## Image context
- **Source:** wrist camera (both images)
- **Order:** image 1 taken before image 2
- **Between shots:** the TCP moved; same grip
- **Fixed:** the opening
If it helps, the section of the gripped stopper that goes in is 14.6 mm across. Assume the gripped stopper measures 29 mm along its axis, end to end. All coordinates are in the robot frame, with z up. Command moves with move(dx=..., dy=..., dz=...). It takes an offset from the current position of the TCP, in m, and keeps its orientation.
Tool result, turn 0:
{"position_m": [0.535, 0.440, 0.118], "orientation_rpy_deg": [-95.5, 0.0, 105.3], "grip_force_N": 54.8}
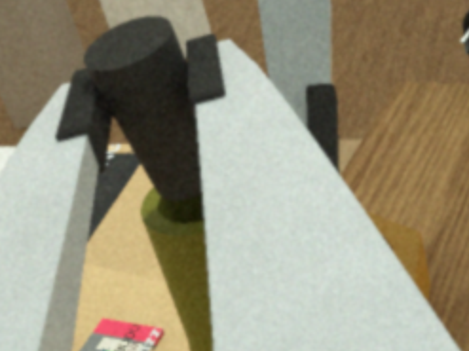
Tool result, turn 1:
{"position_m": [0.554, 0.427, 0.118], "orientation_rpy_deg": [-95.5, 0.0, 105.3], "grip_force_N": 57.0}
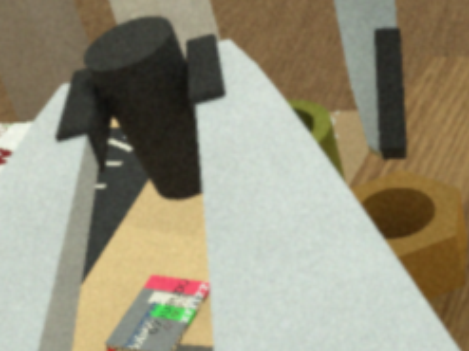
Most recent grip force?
57.0 N
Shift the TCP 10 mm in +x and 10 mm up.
move(dx=0.010, dy=0.000, dz=0.010)
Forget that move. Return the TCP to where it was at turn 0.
move(dx=-0.019, dy=0.013, dz=0.000)
